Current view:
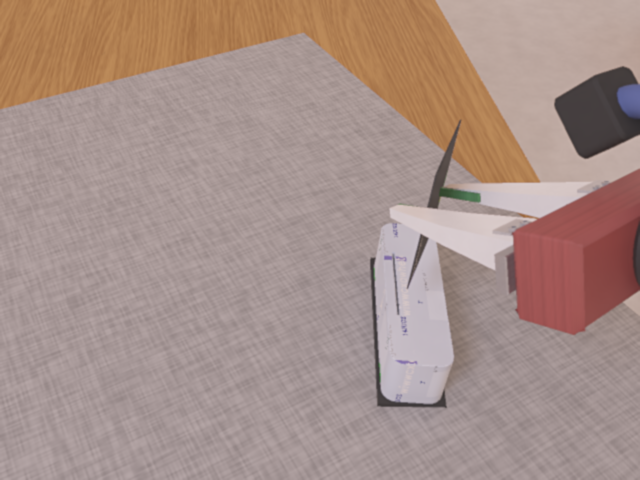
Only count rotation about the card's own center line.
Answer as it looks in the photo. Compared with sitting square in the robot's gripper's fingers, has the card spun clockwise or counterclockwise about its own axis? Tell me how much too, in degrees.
counterclockwise, 30°

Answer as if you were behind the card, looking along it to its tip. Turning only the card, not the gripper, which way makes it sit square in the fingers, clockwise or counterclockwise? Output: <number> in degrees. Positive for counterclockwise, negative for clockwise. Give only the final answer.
-30
